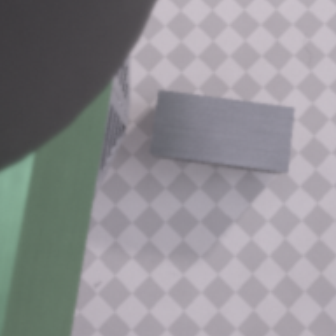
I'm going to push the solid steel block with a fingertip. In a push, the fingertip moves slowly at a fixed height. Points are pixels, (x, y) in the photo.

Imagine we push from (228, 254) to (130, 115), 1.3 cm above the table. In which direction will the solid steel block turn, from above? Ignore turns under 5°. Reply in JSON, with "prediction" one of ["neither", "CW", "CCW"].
{"prediction": "CW"}
